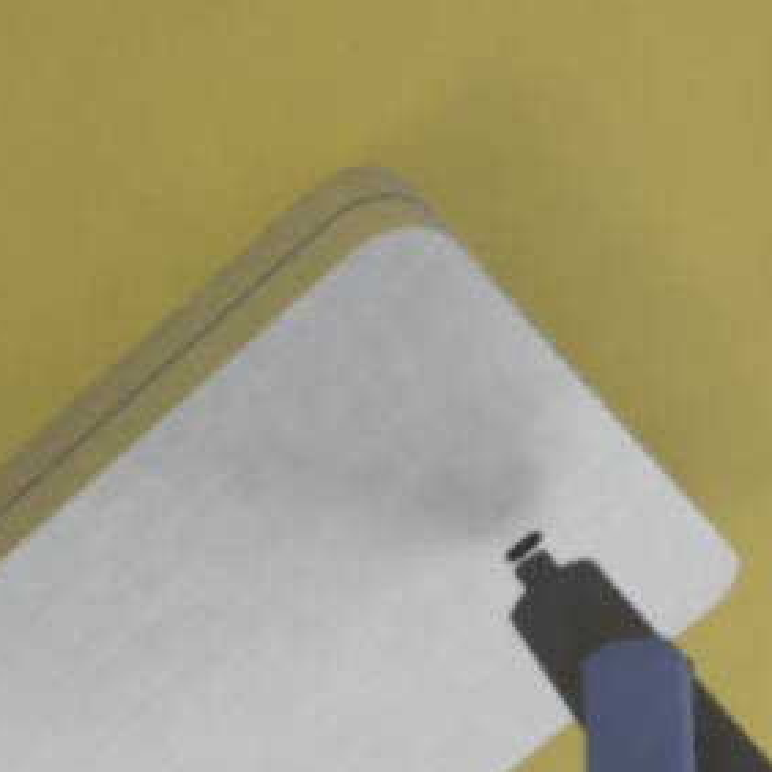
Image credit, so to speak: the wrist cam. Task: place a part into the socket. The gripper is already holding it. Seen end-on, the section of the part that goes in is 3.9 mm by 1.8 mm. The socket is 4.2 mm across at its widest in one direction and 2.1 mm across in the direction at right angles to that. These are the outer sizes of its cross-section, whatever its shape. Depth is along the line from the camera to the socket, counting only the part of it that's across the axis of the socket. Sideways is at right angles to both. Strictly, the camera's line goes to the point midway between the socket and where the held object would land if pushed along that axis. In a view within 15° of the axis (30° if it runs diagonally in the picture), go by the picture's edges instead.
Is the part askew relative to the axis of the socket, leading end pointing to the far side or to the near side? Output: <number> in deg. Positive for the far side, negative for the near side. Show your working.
If it were straight, the part would be seen about 52° from end-on
It's seen about 50° from end-on
Its tail end leans 52 - 50 = 2° to the near side, so its leading end points to the far side
Answer: 2

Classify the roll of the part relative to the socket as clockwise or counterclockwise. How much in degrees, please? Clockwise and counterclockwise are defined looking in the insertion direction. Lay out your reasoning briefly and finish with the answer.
Across its leading end, its midline runs from (513, 574) to (547, 550)
Matched to the socket, that would run from (515, 576) to (545, 548)
So it's rolled about 12° clockwise
Answer: 12 deg clockwise

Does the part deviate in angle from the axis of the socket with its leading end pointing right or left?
Left

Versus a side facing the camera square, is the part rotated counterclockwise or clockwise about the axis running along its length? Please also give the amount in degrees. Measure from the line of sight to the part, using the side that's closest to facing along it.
5 deg clockwise
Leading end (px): (530, 562)
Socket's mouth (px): (524, 547)
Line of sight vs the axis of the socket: 52 deg
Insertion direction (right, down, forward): [-0.46, -0.68, 0.57]
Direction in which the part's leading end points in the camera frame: [-0.49, -0.63, 0.60]
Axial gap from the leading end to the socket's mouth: 2.9 mm
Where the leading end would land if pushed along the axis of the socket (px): (517, 542)
